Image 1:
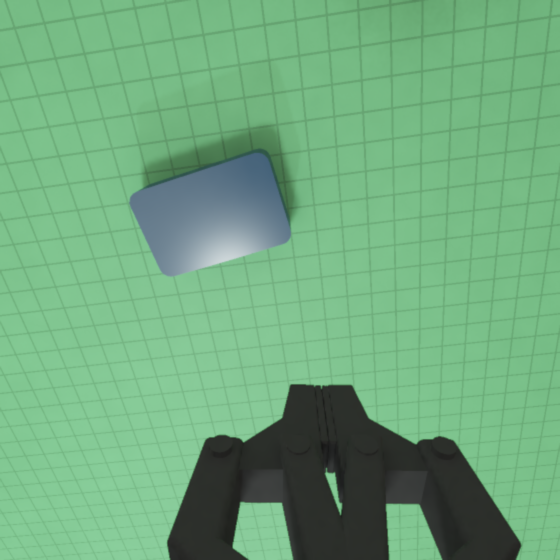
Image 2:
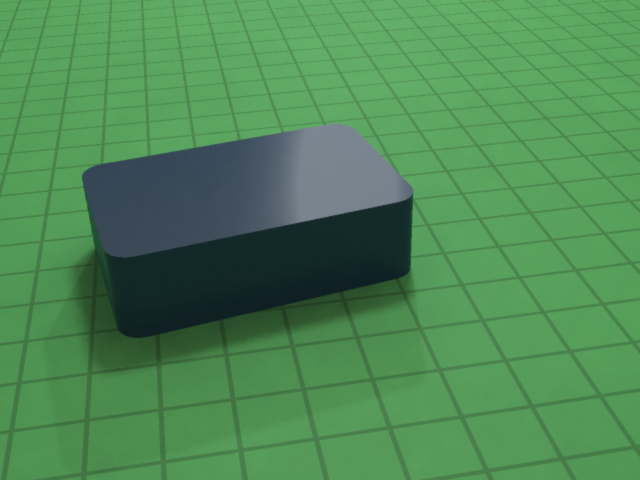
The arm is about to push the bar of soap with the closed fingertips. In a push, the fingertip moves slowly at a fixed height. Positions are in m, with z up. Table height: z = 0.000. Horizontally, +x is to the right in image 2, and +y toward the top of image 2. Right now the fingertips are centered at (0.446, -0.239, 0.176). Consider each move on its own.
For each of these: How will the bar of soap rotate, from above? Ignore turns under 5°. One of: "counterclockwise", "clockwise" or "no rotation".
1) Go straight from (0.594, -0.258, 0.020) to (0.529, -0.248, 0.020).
no rotation
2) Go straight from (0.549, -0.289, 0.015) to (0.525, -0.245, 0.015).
counterclockwise
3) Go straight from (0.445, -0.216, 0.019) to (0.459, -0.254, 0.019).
counterclockwise
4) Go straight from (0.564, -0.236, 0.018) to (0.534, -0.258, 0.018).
clockwise
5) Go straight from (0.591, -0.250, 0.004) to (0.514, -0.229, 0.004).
counterclockwise
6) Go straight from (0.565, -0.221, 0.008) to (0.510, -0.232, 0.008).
counterclockwise
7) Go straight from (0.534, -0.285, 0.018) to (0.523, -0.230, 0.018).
counterclockwise
